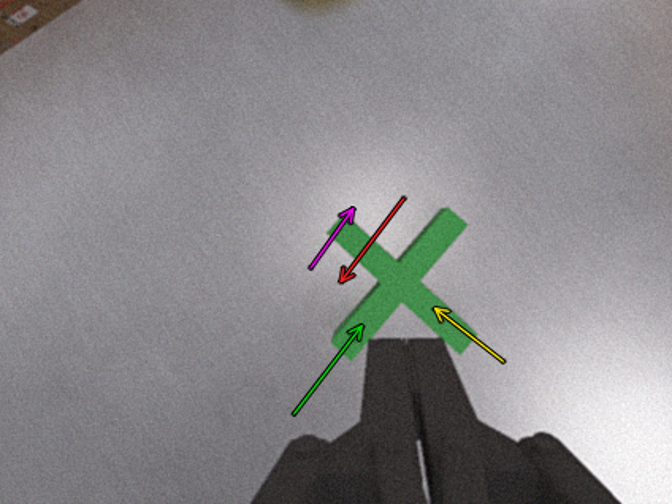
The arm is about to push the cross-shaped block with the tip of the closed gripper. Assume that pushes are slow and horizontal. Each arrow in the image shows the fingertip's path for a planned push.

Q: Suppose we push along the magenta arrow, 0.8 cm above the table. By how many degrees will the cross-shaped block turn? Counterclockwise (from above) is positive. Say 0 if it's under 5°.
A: -26
